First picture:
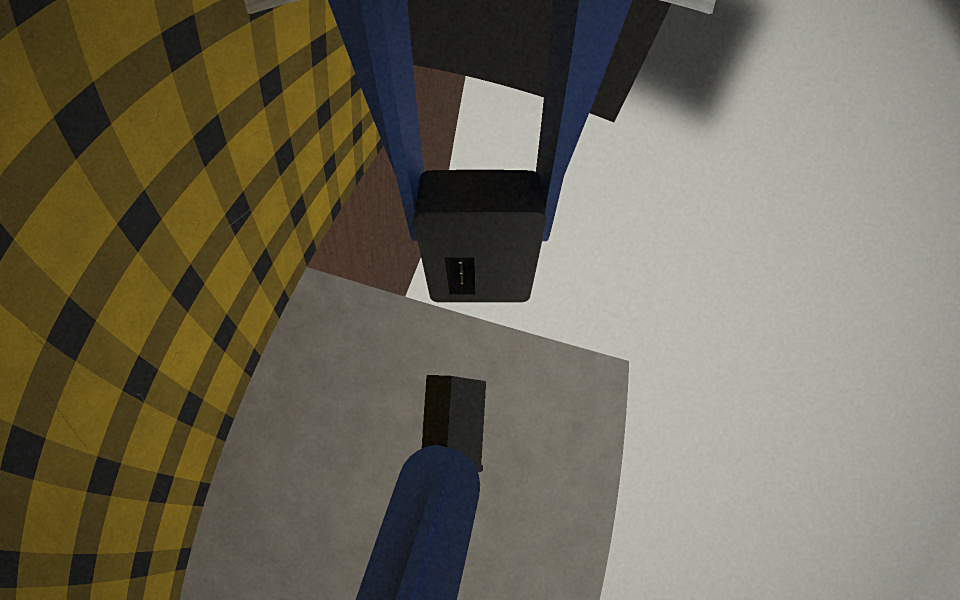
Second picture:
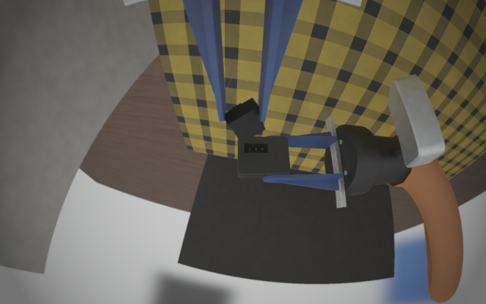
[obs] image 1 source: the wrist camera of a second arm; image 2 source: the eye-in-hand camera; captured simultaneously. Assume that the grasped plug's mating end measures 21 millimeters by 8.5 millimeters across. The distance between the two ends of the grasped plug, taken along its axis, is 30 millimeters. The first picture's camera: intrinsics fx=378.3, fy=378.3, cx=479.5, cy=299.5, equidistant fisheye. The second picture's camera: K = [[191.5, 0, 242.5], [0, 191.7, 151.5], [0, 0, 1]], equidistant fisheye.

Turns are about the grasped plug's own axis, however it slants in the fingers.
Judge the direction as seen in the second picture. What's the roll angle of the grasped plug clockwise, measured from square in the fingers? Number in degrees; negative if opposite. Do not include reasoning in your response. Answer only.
-26.5
